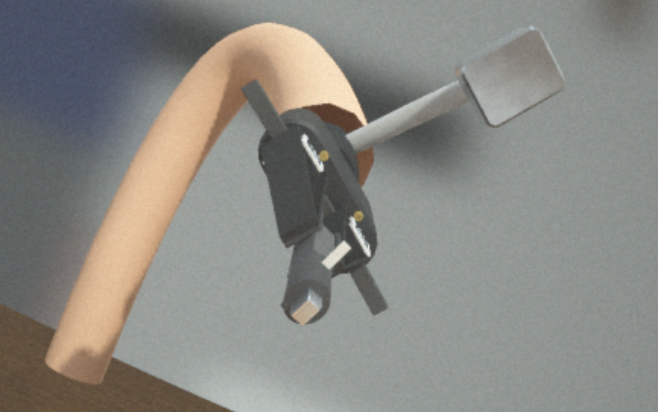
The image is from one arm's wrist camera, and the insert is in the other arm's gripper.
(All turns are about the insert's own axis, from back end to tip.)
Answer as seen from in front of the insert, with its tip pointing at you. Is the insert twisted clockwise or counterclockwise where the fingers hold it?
counterclockwise

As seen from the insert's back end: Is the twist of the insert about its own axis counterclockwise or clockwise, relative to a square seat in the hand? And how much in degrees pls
17 degrees clockwise

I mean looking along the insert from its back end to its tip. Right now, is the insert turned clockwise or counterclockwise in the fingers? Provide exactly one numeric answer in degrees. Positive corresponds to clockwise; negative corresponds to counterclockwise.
17

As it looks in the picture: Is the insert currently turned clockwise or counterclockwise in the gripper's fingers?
counterclockwise
